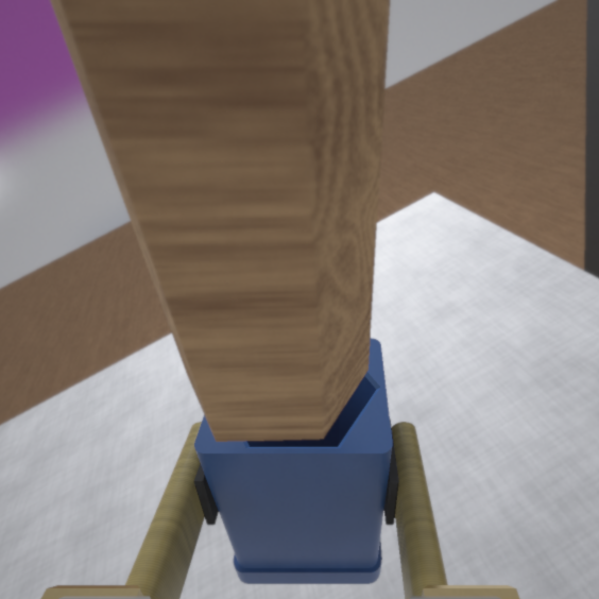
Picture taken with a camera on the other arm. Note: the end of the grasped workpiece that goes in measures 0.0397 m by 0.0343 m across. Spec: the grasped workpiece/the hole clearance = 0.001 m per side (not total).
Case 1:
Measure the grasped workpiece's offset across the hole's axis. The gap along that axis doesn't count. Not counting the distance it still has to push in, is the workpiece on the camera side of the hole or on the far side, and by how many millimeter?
On the camera side, 12 mm.
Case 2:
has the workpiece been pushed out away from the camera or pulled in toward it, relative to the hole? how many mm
pulled in toward the camera, 12 mm
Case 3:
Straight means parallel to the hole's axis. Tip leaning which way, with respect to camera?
Away from the camera.
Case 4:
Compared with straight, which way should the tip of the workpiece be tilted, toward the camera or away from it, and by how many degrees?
Toward the camera, 2.0°
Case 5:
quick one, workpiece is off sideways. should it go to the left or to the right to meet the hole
to the right
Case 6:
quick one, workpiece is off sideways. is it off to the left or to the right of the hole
to the left
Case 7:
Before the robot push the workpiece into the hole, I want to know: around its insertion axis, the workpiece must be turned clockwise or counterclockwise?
Clockwise
